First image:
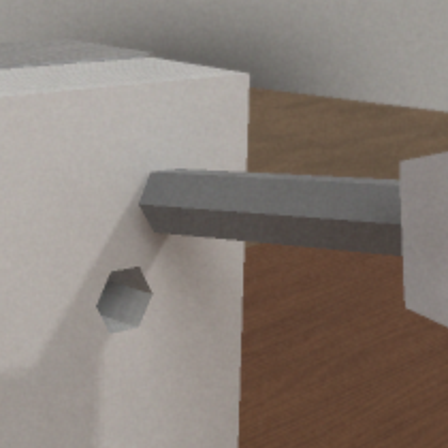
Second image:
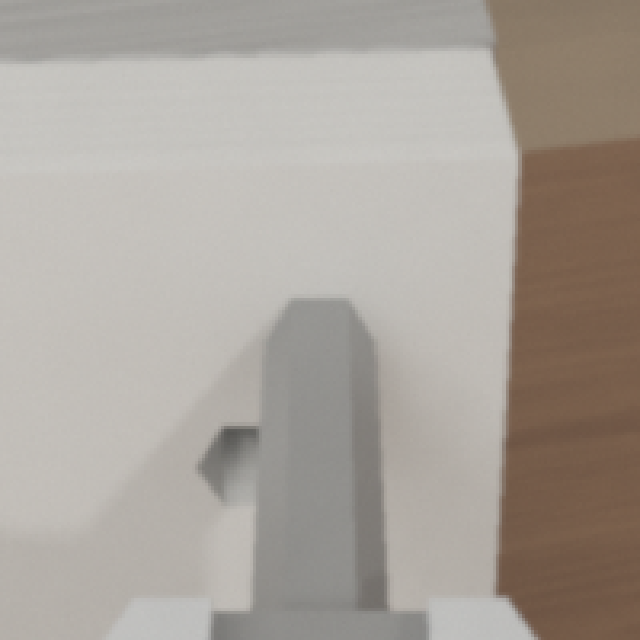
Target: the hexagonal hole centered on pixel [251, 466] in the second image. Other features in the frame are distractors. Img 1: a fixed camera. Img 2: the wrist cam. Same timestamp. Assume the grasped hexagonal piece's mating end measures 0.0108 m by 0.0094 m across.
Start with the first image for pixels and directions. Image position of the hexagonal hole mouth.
[124, 300]
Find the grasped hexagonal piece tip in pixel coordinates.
[163, 200]
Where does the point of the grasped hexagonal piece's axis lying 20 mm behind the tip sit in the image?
[248, 206]
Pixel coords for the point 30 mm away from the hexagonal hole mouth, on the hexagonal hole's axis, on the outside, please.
[261, 342]
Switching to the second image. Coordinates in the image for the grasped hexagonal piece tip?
[319, 340]
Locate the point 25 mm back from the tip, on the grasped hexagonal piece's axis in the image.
[319, 458]
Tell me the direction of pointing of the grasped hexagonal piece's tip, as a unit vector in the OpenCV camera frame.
[0.00, -0.53, 0.85]
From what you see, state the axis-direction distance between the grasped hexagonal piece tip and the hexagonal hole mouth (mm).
0.8
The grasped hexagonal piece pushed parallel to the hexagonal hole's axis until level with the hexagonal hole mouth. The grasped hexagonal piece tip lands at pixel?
[319, 335]
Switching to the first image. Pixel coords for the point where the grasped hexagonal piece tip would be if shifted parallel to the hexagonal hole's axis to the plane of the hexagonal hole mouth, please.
[160, 199]
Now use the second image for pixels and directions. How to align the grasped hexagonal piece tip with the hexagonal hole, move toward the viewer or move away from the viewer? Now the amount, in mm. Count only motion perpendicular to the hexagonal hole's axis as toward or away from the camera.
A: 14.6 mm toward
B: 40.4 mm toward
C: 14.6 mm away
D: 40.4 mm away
C
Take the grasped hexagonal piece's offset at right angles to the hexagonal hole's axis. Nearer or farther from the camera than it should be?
nearer
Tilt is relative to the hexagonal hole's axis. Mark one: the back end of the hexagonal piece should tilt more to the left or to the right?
right
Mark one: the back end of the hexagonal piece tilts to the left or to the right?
left
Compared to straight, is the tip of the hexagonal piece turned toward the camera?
No
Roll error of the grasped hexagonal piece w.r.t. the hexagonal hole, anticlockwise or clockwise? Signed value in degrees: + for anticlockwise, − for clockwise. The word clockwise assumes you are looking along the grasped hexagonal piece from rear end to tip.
-1
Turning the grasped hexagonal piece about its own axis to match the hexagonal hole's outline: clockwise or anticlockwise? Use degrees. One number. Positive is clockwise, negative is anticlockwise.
-1
